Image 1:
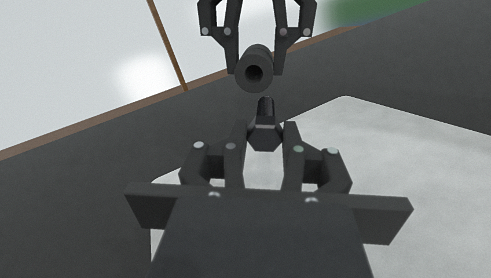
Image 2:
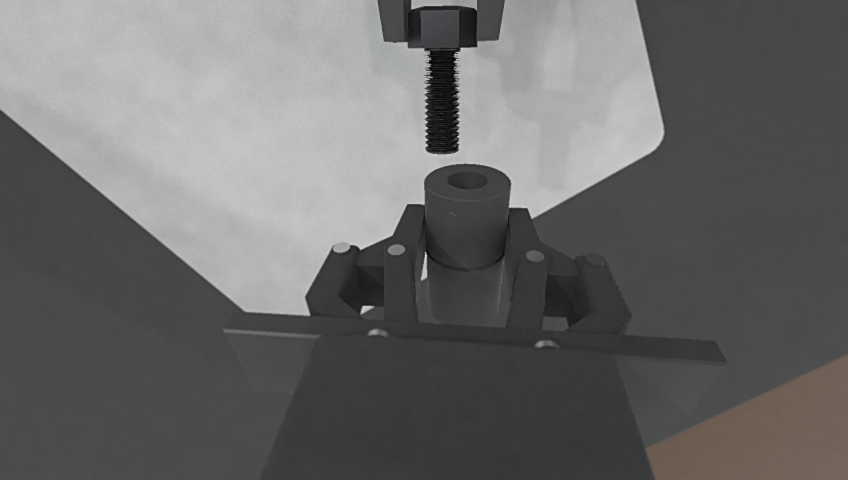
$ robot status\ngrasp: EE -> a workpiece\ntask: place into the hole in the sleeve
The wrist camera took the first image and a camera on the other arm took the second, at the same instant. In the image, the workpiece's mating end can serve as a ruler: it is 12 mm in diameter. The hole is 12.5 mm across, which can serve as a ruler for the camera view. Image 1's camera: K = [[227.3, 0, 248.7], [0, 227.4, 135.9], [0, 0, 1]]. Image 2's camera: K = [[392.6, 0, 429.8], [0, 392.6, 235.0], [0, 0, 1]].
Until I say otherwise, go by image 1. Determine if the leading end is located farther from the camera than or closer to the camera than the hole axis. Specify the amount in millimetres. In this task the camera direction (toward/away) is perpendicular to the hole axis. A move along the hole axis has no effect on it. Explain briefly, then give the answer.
Image 1: leading end at [266, 103], hole at [253, 74]
Image 2: leading end at [442, 150], hole at [467, 180]
Let g be the gap along the axis, d the offset away from image 1's camera, and s the offset to the right in image 1
s ≈ 11.2 mm
In image 1 it looks 16.2 mm out along the axis: 0.24 g + 0.96 d - 0.14 s = 16.2
In image 2 it looks 9.8 mm out along the axis: 0.91 g + 0.42 d + 0.05 s = 9.8
Solving: g = 1.8 mm, d = 18.1 mm
So: 18.1 mm farther
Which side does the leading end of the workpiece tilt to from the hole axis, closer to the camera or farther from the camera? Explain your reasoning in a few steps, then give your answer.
If it were straight, the workpiece would be seen about 21° from end-on
It's seen about 29° from end-on
Its rear end leans 29 - 21 = 8° farther from the camera, so its leading end points closer to the camera
So: closer
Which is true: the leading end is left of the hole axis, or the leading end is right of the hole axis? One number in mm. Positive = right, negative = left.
+11.2
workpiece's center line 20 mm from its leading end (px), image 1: [265, 118]
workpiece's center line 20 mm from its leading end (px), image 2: [442, 88]
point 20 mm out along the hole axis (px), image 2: [469, 113]
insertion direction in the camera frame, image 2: [0.02, 0.84, 0.54]
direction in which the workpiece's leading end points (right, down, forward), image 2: [0.01, 0.91, 0.42]
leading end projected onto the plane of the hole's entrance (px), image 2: [442, 155]
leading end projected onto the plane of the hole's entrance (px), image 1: [266, 102]
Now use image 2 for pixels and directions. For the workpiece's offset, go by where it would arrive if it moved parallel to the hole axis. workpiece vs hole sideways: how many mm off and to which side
8.2 mm, left
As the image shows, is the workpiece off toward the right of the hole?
No
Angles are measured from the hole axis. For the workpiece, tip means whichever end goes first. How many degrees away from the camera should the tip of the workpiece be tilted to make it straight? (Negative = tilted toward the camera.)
8°
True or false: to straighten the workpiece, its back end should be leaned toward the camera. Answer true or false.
true
